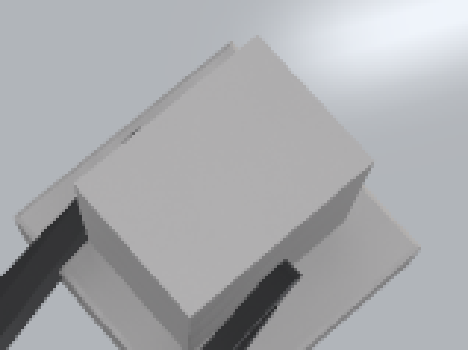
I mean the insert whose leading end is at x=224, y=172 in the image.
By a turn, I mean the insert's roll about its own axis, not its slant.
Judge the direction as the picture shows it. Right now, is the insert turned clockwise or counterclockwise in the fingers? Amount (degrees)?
Clockwise, 5°

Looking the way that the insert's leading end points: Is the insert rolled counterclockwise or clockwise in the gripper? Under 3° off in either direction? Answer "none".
Counterclockwise

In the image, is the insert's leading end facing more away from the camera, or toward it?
Toward

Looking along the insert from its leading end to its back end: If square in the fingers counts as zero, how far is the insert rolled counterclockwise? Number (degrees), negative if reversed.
-5

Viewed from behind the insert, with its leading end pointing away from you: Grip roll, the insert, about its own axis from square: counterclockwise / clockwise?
Counterclockwise
